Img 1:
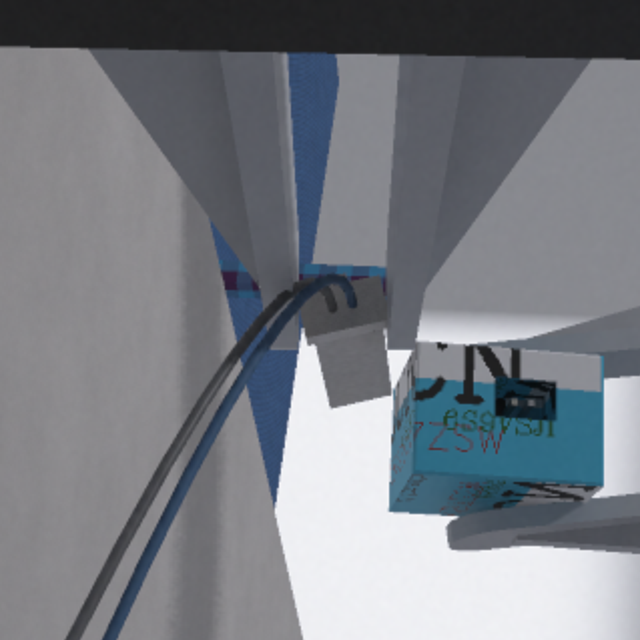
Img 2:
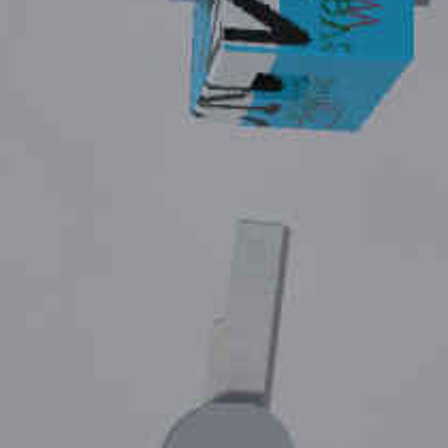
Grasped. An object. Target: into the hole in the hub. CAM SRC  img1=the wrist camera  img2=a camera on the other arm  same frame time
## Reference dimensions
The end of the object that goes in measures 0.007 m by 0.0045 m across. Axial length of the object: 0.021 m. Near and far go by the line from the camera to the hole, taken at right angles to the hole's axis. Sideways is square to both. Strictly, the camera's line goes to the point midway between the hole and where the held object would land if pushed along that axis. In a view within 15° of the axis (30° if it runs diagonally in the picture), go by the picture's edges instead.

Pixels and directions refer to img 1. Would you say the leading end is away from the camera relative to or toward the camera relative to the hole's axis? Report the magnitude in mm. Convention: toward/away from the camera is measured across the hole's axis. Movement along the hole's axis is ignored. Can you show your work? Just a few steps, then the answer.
Img 1: leading end at (357, 384), hole at (525, 398)
Img 2: leading end at (264, 223), hole at (278, 87)
Let g be the gap along the axis, d the offset away from img 1's camera, and s the offset to the right in img 1
s ≈ -17.4 mm
In img 1 it looks -9.8 mm out along the axis: 0.35 g + 0.93 d + 0.12 s = -9.8
In img 2 it looks 13.2 mm out along the axis: 0.95 g - 0.17 d - 0.24 s = 13.2
Solving: g = 7.5 mm, d = -11.1 mm
=> Toward, 11.1 mm
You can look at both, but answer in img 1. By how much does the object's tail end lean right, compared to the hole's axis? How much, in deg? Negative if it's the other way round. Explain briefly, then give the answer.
Leading end at (357, 384)
20 mm back along its center line: (343, 310)
If it were straight, that would be at (380, 326)
The difference has a component of 40.0 px left
At about 10.08 px/mm, that's 40.0 / 10.08 = 4.0 mm
Its tail end leans asin(4.0 / 20) = 12° that way, so its leading end points right
=> -12
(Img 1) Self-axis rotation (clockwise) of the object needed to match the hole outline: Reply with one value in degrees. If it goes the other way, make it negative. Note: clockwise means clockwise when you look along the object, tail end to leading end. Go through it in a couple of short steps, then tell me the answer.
Across its leading end, its midline runs from (326, 391) to (388, 377)
Matched to the hole, that would run from (325, 384) to (389, 385)
So it's rolled about 15° counterclockwise
=> 15
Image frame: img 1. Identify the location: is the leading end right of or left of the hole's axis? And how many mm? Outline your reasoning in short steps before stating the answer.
Leading end at (357, 384), hole at (525, 398)
Gap along the axis ≈ 7.4 mm
Pushed straight in, it lands at (349, 403)
Its miss has a component of 150.1 px left
Scale that way ≈ 8.61 px/mm
Offset = 150.1 / 8.61 = 17.4 mm
=> Left, 17.4 mm
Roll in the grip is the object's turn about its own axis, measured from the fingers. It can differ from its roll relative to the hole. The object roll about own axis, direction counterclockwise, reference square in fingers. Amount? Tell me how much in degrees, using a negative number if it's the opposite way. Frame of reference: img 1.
12
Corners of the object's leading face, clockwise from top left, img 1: (322, 373), (383, 359), (392, 396), (330, 410)
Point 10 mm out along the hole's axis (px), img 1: (544, 373)
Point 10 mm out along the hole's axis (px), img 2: (276, 198)
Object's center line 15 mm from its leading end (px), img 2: (245, 380)
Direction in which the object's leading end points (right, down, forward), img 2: [0.10, -0.98, 0.19]
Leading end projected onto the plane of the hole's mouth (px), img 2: (266, 149)
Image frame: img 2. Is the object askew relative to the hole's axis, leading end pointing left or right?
Right
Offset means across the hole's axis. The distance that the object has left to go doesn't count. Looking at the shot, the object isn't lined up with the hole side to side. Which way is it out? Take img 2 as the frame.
Left
